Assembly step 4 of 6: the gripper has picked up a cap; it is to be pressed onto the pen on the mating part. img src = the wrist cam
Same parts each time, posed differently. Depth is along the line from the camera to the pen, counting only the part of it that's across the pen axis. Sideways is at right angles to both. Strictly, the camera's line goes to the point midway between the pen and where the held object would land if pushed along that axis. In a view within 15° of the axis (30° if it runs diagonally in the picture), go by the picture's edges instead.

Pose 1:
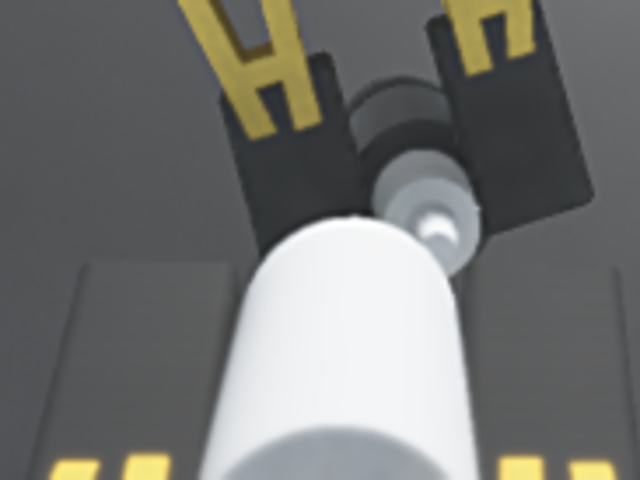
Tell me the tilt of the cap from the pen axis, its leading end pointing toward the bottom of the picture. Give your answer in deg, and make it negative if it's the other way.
-5
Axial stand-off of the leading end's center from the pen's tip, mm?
Hard to tell when looking along the axis: probably 16 to 29 mm. A side view would settle it.

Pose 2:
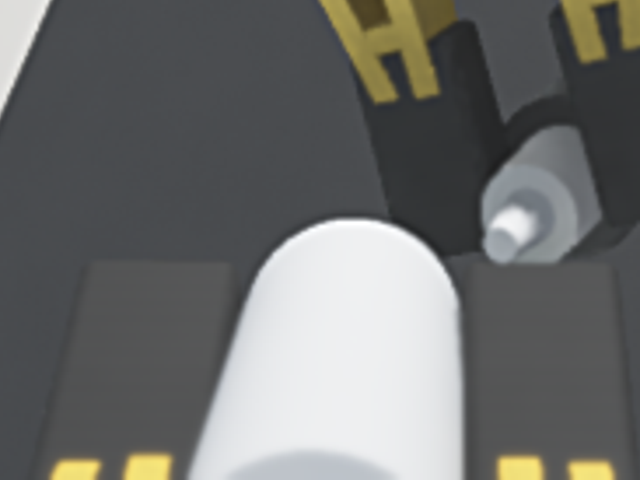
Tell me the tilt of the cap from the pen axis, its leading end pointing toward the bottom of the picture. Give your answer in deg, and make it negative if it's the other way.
-1
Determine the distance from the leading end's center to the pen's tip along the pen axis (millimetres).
18.9

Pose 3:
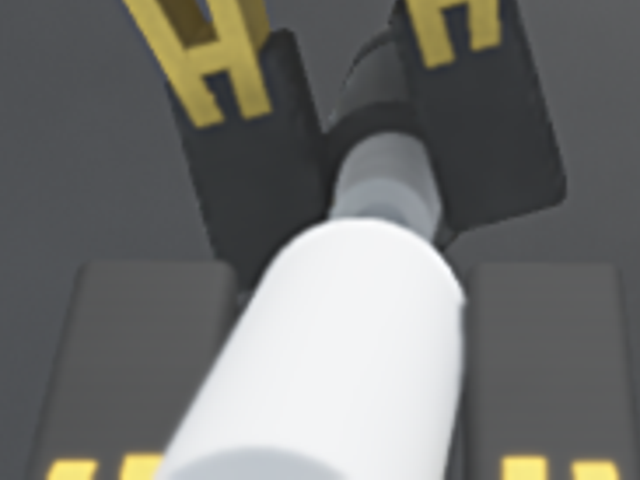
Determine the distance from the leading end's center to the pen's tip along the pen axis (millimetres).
10.7

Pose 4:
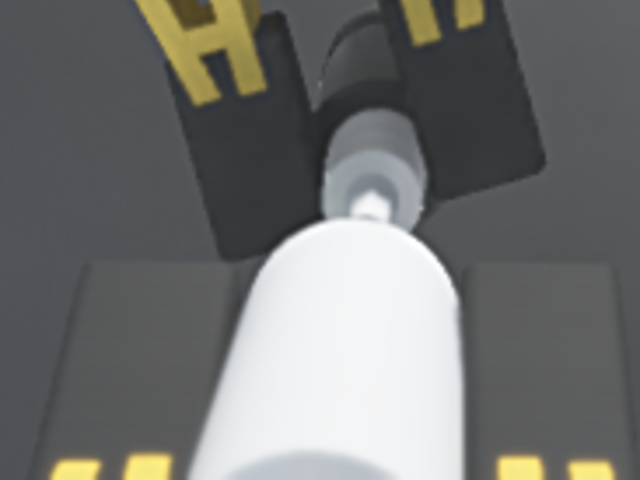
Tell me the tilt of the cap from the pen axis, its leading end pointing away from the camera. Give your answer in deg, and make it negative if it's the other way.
0
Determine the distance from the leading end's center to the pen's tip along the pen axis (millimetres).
17.7

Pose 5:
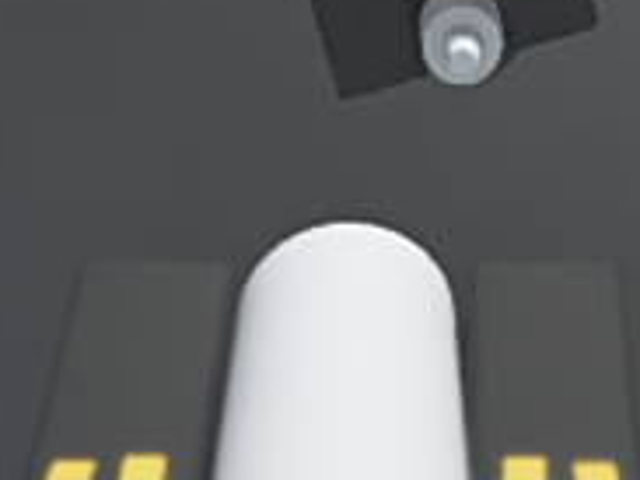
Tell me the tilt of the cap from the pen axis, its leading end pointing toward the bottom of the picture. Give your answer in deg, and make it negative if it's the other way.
-12
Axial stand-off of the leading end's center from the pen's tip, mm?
Hard to tell when looking along the axis: probably 46 to 62 mm. A side view would settle it.

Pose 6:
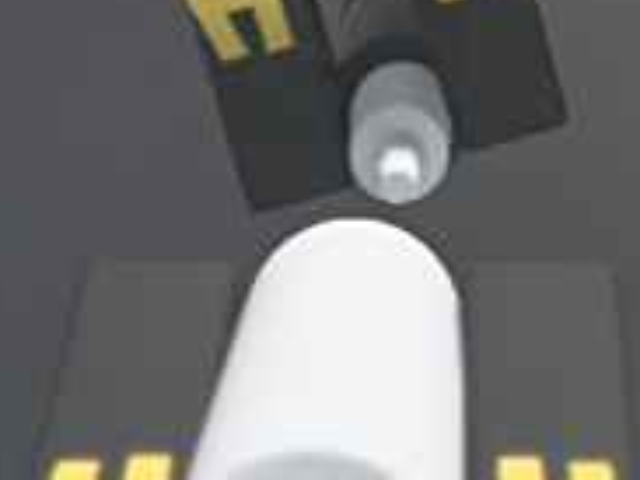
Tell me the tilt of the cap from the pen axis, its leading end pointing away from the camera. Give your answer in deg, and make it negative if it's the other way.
3
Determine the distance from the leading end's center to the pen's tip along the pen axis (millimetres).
19.7

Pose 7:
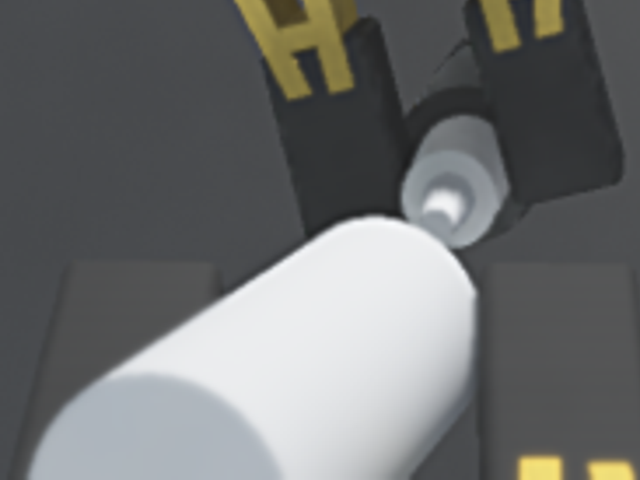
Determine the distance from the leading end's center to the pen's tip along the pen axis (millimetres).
22.7
